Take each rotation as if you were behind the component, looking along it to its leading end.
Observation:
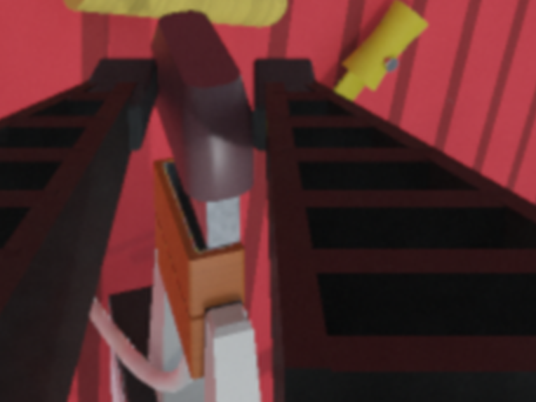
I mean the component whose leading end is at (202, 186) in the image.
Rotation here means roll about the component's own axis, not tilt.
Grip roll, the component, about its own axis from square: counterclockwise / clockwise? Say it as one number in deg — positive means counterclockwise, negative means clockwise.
18
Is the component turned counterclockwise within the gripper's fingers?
Yes
